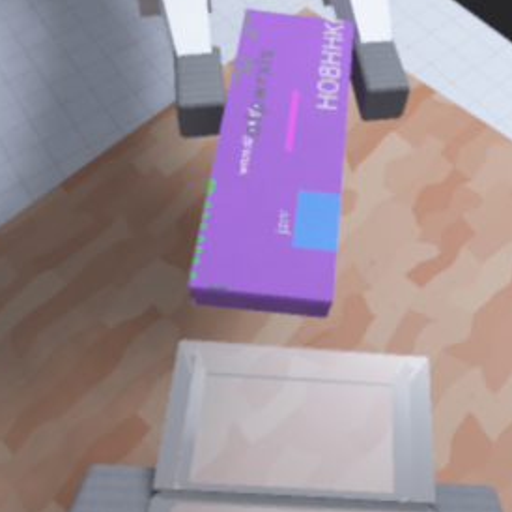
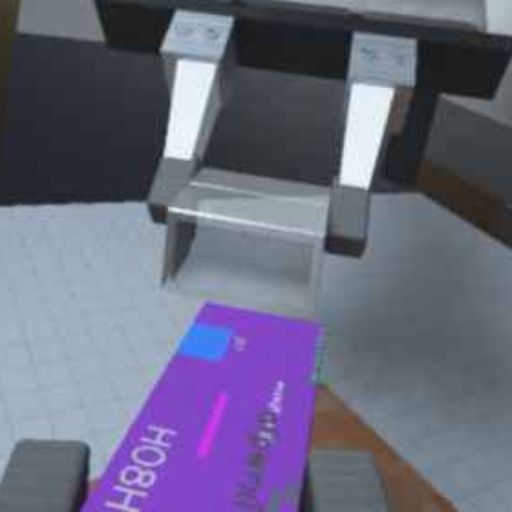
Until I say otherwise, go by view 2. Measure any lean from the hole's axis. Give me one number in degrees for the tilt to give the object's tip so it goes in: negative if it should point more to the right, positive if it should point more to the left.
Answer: +2.4°
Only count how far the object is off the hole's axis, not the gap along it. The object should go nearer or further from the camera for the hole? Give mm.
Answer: Nearer, 6 mm.
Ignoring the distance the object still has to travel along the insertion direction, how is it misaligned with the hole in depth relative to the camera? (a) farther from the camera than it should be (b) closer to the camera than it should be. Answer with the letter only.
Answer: a
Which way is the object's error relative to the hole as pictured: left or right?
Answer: Right
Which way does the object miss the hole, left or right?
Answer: right
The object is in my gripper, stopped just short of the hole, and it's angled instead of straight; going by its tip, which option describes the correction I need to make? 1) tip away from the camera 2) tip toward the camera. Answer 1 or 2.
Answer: 2
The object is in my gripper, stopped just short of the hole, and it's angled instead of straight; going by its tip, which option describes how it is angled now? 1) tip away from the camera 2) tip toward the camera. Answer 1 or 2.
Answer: 1
